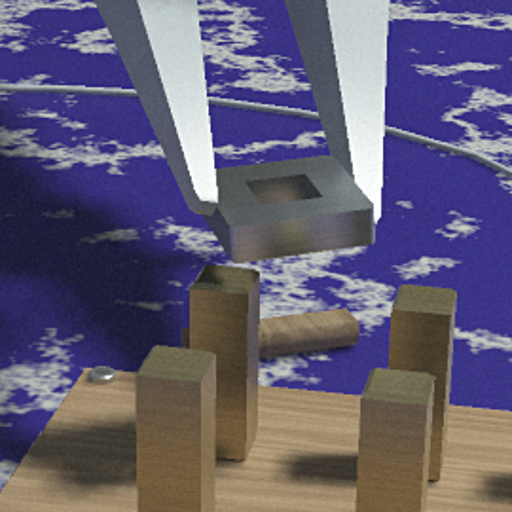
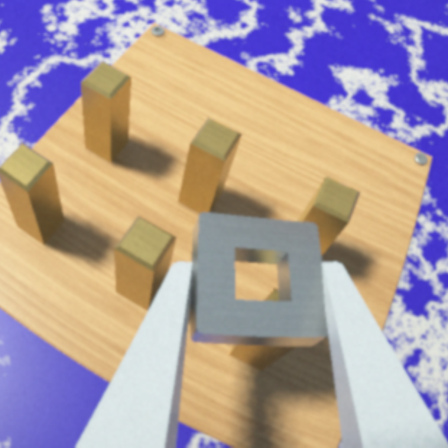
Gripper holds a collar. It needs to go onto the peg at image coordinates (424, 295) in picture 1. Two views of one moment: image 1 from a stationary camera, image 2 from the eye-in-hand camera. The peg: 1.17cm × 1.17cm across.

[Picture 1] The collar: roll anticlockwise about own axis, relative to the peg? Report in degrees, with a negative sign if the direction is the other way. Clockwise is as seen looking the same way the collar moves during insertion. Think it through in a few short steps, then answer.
Across its leading end, its midline runs from (214, 235) to (354, 215)
Matched to the peg, that would run from (213, 221) to (356, 229)
So it's rolled about 27° anticlockwise
So: 27
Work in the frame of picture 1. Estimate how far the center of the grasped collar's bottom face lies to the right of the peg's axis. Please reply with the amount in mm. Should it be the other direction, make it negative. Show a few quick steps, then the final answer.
Leading end at (285, 225), peg at (424, 295)
Gap along the axis ≈ 11.1 mm
Pushed straight on, it lands at (283, 278)
Its miss has a component of 141.7 px to the left
Scale that way ≈ 5.07 px/mm
Offset = 141.7 / 5.07 = 27.9 mm
So: -27.9
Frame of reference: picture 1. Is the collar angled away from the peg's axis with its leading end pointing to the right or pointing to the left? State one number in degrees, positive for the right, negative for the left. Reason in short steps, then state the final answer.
Leading end at (285, 225)
10 mm back along its center line: (283, 178)
If it were straight, that would be at (286, 177)
The difference has a component of 2.8 px to the left
At about 5.21 px/mm, that's 2.8 / 5.21 = 0.5 mm
Its back end leans asin(0.5 / 10) = 3° that way, so its leading end points to the right
So: 3
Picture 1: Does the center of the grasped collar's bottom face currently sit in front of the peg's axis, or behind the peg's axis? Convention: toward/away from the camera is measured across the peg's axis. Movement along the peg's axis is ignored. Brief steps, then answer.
Picture 1: leading end at (285, 225), peg at (424, 295)
Picture 2: leading end at (252, 286), peg at (145, 241)
Let g be the gap along the axis, d the offset away from picture 1's camera, and s the offset to the right in picture 1
s ≈ -27.9 mm
In picture 1 it looks 11.9 mm out along the axis: 0.92 g + 0.39 d + 0.02 s = 11.9
In picture 2 it looks -8.3 mm out along the axis: 0.4 g - 0.87 d + 0.29 s = -8.3
Solving: g = 11.2 mm, d = 5.4 mm
So: Behind
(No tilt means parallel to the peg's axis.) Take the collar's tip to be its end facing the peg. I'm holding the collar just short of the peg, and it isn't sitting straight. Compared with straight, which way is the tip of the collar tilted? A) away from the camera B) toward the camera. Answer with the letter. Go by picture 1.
A
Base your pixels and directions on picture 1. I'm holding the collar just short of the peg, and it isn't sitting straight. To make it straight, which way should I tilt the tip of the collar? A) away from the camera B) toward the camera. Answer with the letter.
B
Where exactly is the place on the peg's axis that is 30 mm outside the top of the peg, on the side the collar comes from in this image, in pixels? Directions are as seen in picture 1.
(434, 149)
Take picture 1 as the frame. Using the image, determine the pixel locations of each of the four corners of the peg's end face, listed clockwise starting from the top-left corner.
(404, 284), (451, 288), (446, 307), (397, 302)
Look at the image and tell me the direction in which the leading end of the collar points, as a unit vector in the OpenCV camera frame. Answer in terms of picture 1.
[-0.02, 0.87, 0.49]
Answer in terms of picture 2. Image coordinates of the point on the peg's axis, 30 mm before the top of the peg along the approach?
(152, 183)
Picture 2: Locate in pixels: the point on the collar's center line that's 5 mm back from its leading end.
(259, 278)
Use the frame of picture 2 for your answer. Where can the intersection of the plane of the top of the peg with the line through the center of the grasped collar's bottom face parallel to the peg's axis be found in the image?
(242, 300)
